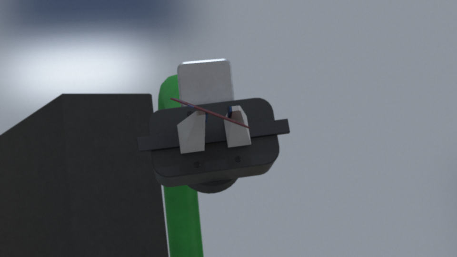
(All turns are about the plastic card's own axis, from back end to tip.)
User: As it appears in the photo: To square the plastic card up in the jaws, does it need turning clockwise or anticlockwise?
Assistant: Anticlockwise
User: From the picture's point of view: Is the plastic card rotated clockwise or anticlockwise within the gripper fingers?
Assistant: Clockwise
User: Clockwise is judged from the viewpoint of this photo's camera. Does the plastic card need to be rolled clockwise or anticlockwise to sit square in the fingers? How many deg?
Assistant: Anticlockwise, 28°
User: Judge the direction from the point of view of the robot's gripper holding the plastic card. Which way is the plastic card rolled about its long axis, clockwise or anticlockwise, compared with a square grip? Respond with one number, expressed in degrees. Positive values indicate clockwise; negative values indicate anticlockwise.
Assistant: -28
